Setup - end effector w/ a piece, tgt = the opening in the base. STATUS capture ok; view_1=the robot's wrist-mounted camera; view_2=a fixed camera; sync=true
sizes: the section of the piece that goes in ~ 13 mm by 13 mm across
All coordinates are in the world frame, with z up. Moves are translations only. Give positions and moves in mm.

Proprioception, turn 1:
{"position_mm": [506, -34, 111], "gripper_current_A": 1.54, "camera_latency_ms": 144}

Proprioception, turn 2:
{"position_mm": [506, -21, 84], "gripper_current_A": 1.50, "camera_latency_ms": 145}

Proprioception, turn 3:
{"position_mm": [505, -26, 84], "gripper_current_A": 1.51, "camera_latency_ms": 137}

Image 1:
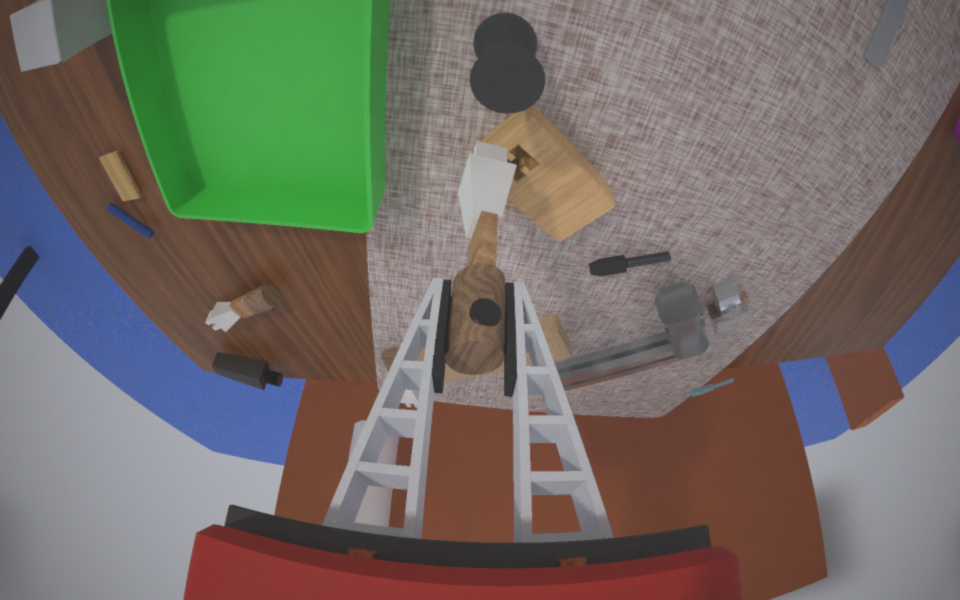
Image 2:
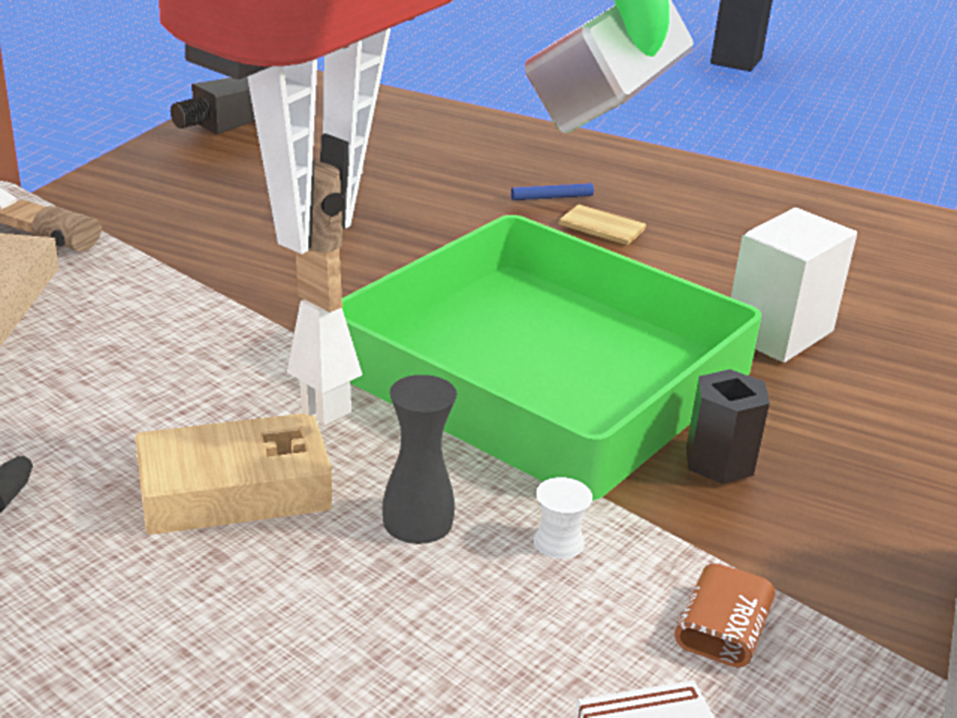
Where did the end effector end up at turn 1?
[506, -34, 111]
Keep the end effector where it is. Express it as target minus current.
[0, 0, 0]
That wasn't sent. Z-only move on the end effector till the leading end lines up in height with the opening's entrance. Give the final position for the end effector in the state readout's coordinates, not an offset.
[505, -26, 75]
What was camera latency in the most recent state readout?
137 ms
